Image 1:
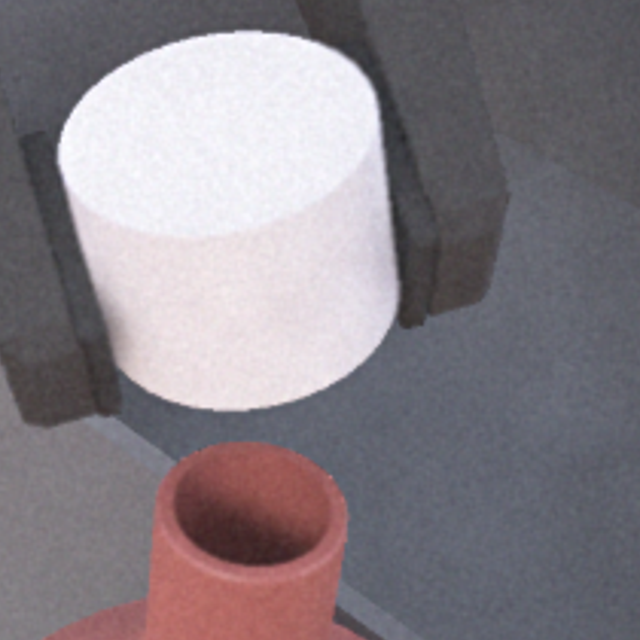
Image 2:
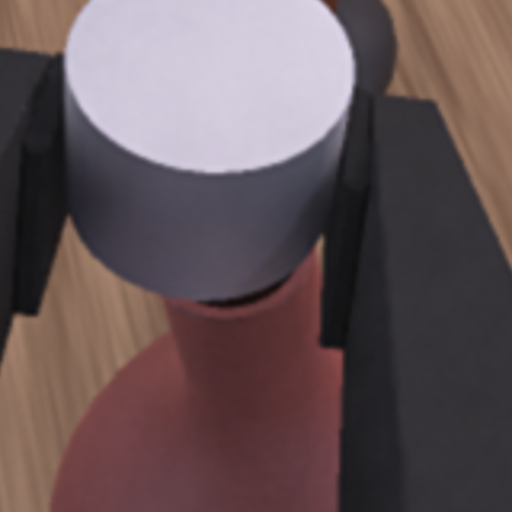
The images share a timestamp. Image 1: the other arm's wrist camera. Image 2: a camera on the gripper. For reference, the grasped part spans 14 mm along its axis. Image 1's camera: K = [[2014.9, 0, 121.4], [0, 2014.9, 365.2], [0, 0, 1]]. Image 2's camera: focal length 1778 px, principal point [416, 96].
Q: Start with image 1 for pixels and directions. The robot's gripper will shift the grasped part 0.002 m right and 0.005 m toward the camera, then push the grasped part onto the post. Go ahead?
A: No. Tilt the grasped part's top 12° right and 3° away from the camera, pivoting on its lower end. Then make that move, and push it straight on.
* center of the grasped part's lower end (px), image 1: [249, 305]
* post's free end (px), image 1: [252, 507]
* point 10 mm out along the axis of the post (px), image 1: [265, 396]
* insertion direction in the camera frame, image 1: [-0.04, 0.73, 0.68]
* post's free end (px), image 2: [234, 254]
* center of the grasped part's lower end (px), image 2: [199, 193]
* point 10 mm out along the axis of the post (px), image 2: [214, 170]
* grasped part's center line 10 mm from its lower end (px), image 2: [207, 101]
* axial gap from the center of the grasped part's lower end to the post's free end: 0.013 m
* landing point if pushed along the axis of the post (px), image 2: [227, 305]
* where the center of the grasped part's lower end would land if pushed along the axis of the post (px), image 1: [233, 455]

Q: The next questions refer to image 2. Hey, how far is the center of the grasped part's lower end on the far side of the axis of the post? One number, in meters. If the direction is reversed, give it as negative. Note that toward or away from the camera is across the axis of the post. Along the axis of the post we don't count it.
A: -0.005

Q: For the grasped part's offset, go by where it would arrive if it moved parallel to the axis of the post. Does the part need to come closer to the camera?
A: No.
